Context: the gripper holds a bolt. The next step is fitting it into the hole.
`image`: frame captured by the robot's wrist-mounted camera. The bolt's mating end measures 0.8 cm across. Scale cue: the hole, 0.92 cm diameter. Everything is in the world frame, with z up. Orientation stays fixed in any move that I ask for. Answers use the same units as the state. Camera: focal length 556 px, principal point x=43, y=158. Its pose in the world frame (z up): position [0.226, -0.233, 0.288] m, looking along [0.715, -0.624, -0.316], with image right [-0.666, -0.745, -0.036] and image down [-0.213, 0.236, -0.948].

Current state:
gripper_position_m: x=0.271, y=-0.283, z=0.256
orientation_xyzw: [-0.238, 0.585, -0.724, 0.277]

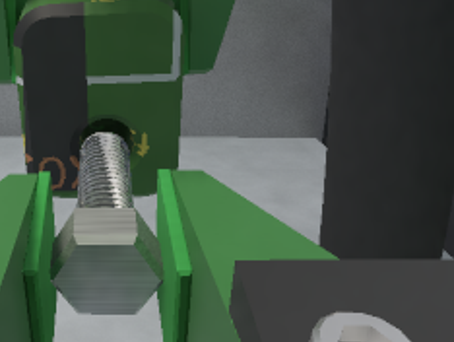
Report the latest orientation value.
[-0.238, 0.585, -0.724, 0.277]

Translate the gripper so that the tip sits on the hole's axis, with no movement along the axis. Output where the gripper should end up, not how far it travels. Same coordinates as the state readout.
x=0.271, y=-0.283, z=0.256

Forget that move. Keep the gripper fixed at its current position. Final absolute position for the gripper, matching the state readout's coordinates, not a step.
x=0.271, y=-0.283, z=0.256
